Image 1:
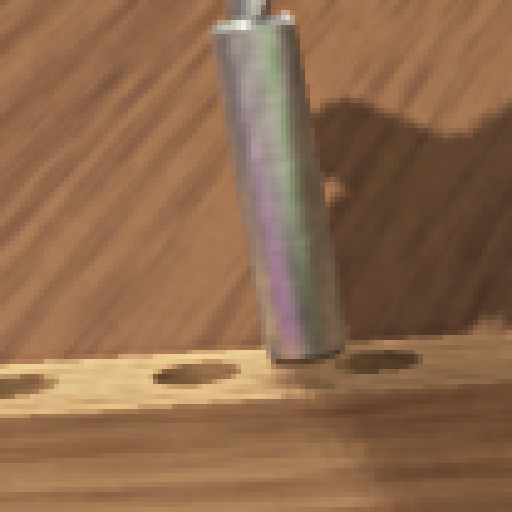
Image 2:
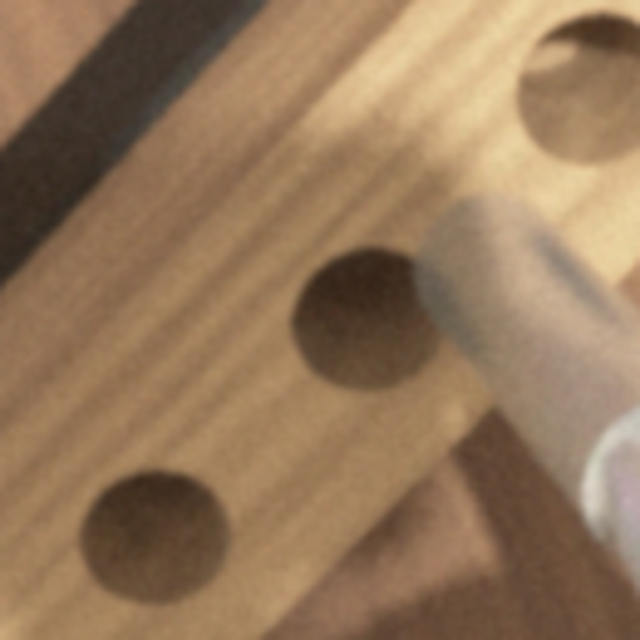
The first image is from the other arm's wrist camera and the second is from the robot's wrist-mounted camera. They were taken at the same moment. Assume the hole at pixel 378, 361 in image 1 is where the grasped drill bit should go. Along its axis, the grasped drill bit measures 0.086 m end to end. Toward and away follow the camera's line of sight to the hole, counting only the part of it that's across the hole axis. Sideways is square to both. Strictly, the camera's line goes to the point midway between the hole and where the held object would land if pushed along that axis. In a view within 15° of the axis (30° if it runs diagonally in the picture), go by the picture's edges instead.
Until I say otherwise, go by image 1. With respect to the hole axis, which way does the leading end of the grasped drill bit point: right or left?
Right
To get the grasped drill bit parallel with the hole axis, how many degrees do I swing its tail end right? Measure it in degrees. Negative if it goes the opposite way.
5
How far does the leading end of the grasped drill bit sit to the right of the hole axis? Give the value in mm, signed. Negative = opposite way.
-8.0
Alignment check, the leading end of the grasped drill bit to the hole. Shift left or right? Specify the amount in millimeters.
Right, 8.0 mm
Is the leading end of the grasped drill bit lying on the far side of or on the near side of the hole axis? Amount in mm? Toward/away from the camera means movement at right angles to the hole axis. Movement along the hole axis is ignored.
Far side, 2.7 mm
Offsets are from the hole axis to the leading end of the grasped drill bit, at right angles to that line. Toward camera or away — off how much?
2.7 mm away from the camera.
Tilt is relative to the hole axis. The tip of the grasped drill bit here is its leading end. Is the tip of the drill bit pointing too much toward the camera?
Yes
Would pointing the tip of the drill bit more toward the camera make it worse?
Yes
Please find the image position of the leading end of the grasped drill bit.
(308, 356)
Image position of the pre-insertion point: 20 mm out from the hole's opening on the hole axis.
(366, 187)
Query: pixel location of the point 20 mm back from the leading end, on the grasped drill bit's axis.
(279, 185)
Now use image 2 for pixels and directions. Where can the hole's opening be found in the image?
(369, 320)
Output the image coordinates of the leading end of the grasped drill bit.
(484, 260)
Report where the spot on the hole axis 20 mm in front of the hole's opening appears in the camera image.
(417, 448)
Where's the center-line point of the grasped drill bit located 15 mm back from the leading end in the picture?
(550, 337)
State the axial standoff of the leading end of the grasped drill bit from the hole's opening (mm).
0.5 mm
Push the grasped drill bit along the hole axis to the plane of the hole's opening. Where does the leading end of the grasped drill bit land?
(482, 257)
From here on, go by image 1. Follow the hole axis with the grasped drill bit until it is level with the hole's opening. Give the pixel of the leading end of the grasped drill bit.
(308, 361)
